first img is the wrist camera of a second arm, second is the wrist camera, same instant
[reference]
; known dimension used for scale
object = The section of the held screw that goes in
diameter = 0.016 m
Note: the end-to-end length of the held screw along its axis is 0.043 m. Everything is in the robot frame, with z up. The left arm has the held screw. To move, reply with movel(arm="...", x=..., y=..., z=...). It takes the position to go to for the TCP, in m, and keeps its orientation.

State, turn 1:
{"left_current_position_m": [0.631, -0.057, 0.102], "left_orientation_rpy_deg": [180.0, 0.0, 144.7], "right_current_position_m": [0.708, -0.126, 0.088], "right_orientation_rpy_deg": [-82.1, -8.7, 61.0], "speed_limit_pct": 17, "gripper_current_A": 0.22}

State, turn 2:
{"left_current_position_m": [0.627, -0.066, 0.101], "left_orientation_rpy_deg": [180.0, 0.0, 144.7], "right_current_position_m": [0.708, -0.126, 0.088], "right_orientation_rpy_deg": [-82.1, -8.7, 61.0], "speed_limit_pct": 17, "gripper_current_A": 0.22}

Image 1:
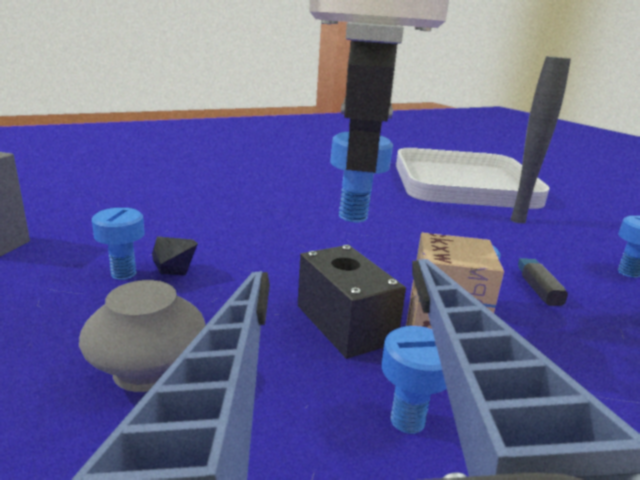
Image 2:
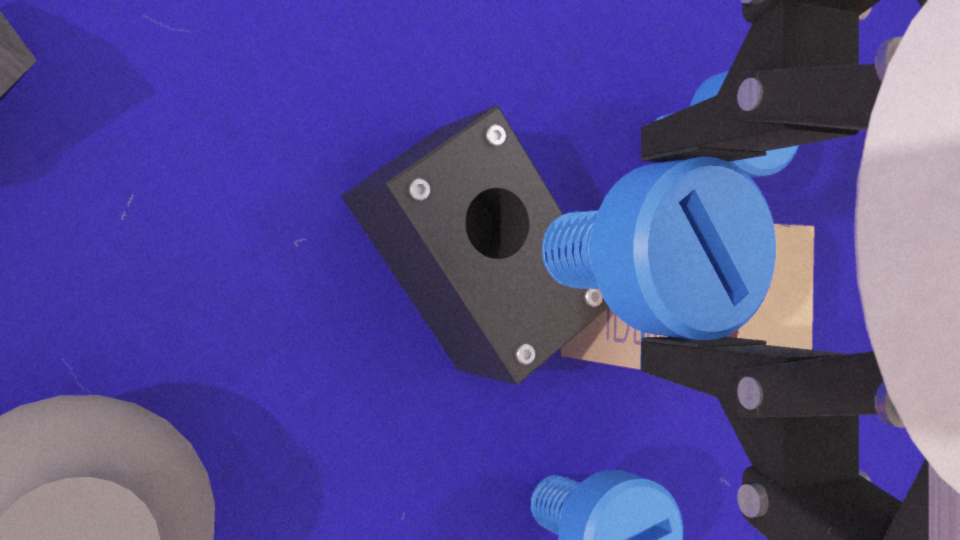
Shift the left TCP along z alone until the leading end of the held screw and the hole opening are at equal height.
movel(arm="left", x=0.627, y=-0.066, z=0.069)
